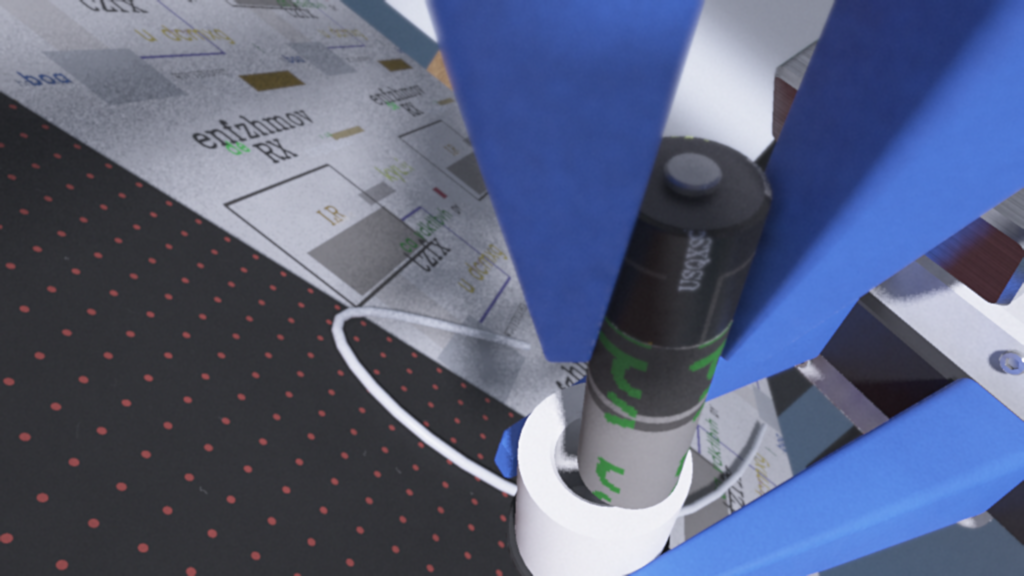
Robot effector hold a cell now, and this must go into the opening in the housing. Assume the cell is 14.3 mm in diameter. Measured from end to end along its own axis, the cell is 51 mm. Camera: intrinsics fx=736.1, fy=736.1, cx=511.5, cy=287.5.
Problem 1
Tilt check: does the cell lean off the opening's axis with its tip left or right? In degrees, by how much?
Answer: Right, 2°

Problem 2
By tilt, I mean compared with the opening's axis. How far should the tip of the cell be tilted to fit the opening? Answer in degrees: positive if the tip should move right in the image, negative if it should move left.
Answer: -2°

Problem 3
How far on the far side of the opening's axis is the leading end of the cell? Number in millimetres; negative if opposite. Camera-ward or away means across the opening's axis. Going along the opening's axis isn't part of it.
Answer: -2.4

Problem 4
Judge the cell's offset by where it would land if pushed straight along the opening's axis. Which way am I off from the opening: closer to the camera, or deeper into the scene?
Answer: Closer to the camera.

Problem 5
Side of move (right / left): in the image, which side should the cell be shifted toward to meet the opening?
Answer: Left

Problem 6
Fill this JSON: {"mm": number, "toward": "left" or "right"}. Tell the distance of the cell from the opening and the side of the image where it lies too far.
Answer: {"mm": 3.5, "toward": "right"}

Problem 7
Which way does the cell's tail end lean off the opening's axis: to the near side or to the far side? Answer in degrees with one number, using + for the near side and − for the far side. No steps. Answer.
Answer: -1
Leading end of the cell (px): [628, 462]
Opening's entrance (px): [604, 454]
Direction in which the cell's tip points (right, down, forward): [0.01, 0.68, 0.74]
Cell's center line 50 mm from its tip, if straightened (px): [705, 193]
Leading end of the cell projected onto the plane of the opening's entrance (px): [624, 476]
